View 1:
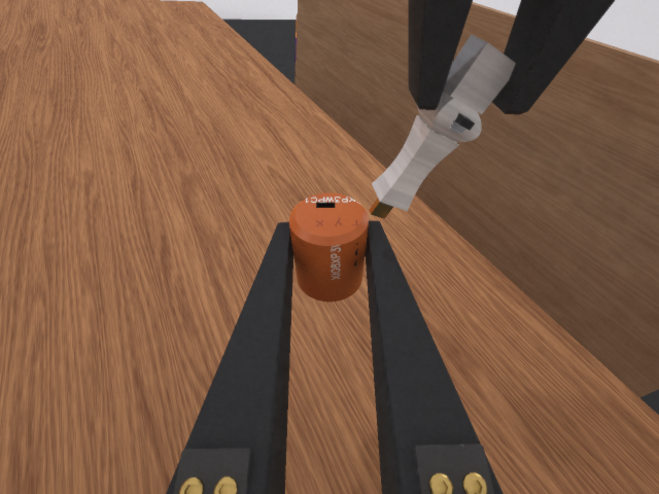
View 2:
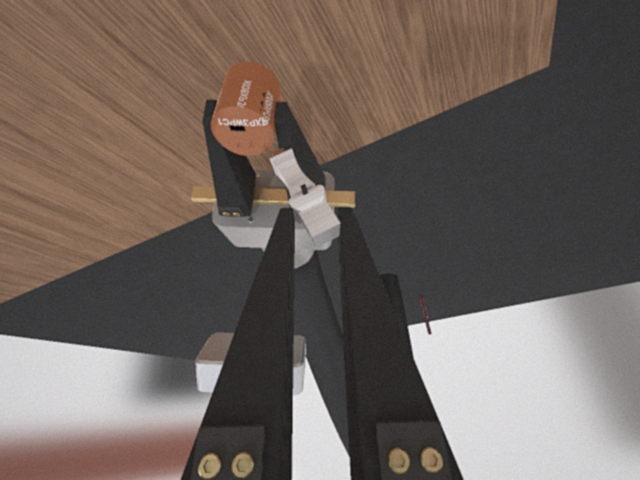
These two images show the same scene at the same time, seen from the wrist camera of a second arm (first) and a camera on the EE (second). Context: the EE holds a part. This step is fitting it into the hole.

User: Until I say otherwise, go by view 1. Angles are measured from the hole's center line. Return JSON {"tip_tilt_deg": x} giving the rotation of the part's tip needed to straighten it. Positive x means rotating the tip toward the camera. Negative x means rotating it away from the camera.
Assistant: {"tip_tilt_deg": -8}
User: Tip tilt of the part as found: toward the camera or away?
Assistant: As found, the tip is tilted 8° toward the camera.
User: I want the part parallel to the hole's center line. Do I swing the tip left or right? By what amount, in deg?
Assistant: right, 27°
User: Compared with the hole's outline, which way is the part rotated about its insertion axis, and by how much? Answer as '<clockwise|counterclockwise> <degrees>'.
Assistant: counterclockwise 9
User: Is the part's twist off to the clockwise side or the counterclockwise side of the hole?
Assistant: counterclockwise
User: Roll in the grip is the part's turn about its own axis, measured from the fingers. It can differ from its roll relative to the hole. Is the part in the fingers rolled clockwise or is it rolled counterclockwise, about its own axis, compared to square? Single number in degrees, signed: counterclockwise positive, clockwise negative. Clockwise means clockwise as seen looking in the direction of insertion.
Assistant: 10
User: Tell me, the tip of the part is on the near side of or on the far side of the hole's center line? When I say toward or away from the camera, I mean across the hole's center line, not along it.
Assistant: near side
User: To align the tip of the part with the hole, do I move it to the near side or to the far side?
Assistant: far side
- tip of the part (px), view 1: (376, 214)
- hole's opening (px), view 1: (325, 205)
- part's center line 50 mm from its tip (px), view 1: (469, 86)
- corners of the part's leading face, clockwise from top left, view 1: (368, 210), (382, 215), (384, 219), (370, 214)
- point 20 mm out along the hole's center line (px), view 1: (324, 162)
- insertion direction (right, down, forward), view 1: [0.01, 0.70, 0.72]
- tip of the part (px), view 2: (277, 151)
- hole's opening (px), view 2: (237, 128)
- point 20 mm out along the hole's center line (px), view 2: (230, 157)
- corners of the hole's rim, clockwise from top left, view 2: (229, 125), (244, 125), (245, 131), (231, 130)
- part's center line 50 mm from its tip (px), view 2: (317, 218)
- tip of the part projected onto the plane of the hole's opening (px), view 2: (278, 146)
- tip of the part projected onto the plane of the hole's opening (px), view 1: (375, 222)
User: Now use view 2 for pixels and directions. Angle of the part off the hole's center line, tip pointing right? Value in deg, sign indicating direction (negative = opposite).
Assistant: -24
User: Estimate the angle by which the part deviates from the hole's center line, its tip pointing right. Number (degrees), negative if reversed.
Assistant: -24
